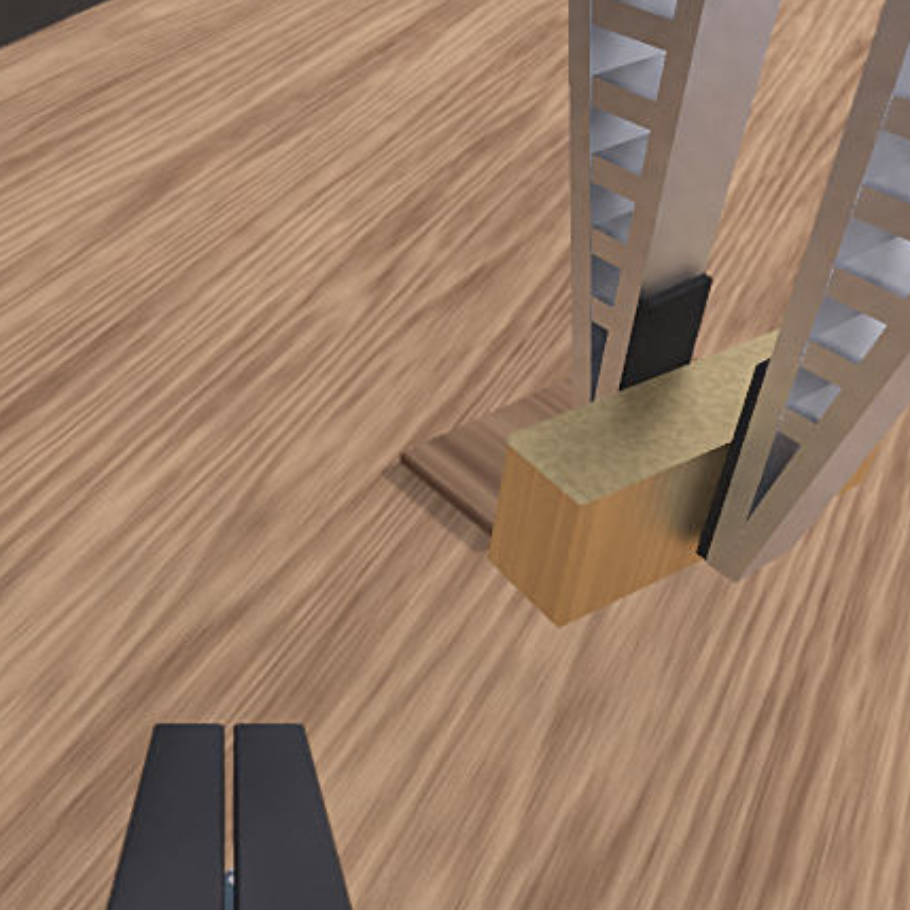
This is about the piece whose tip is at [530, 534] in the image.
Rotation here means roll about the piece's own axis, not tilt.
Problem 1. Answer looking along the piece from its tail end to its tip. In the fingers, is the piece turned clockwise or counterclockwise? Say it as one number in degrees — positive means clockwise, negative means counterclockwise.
-1
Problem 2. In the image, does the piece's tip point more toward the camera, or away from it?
Toward
